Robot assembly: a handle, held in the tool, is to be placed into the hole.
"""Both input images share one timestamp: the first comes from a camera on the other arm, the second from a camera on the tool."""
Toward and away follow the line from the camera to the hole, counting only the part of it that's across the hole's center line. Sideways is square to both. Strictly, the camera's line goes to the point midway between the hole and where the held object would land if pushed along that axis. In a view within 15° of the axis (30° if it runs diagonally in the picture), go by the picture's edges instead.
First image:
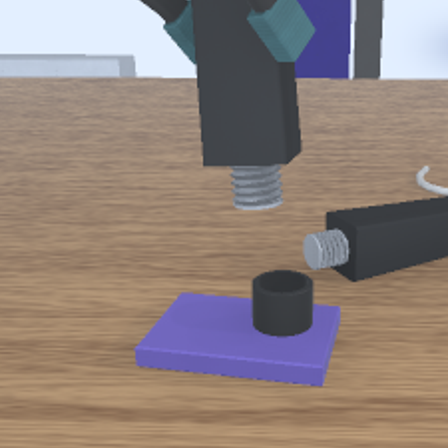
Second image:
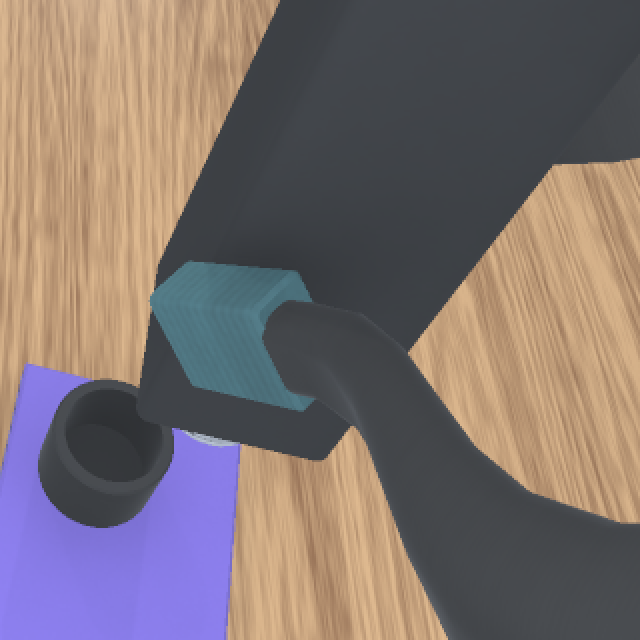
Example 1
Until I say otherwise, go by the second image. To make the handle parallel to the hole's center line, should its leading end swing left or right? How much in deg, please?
1° left
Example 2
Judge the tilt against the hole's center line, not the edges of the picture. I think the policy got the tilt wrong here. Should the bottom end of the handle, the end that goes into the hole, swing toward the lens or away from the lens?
toward
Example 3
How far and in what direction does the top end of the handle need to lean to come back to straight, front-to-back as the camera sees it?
5° away from the camera
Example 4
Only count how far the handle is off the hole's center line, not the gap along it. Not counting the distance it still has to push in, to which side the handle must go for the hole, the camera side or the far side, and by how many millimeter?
To the far side, 2 mm.
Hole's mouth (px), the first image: (282, 281)
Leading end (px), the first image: (258, 204)
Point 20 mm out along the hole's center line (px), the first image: (282, 225)
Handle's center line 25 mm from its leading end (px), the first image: (251, 121)
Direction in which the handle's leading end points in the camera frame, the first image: [0.06, 0.94, 0.33]
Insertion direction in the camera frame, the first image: [0.00, 0.92, 0.38]
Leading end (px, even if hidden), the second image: (214, 396)
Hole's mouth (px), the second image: (114, 434)
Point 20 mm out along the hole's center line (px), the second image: (142, 379)
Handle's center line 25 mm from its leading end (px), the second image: (261, 317)
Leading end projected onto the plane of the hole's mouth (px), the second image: (162, 477)
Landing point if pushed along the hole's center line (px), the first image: (260, 291)
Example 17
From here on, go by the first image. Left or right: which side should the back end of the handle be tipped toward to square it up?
Right
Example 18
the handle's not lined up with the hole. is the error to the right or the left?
to the left
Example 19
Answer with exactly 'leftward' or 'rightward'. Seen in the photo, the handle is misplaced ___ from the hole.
leftward
